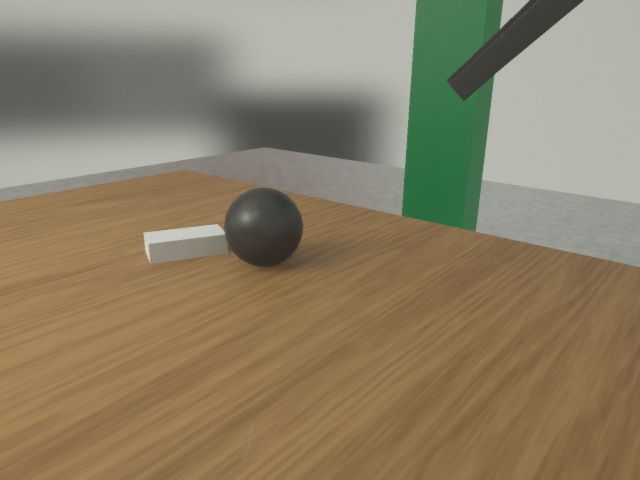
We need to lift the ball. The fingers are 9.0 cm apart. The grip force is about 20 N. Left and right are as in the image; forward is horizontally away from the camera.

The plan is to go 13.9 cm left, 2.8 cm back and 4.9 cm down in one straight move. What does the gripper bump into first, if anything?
Nothing
